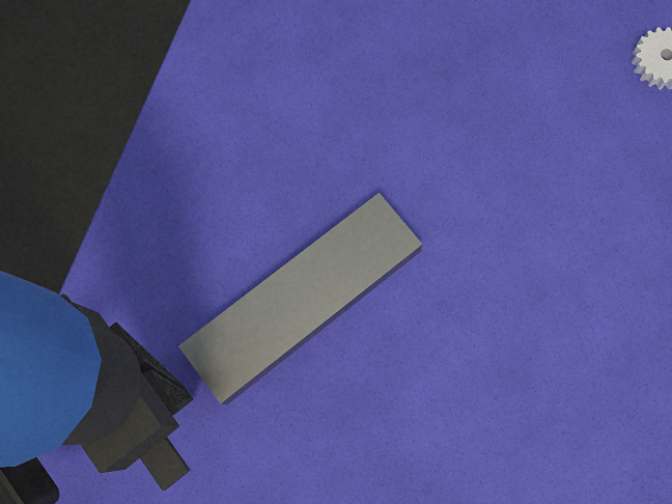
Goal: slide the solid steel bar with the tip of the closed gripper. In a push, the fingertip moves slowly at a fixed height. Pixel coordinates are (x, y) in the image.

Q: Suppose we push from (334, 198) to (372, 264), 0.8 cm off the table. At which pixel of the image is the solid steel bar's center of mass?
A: (304, 296)

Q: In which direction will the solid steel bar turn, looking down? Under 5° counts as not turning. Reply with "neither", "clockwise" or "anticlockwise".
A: clockwise
